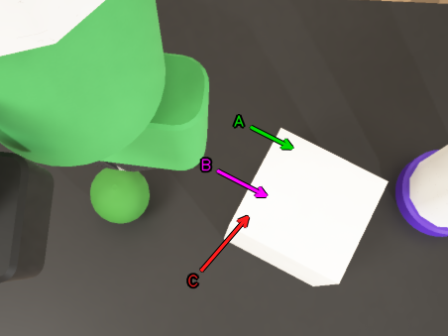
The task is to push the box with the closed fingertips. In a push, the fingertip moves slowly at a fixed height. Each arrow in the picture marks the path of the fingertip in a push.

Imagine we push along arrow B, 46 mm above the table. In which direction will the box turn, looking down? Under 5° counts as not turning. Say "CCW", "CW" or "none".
none
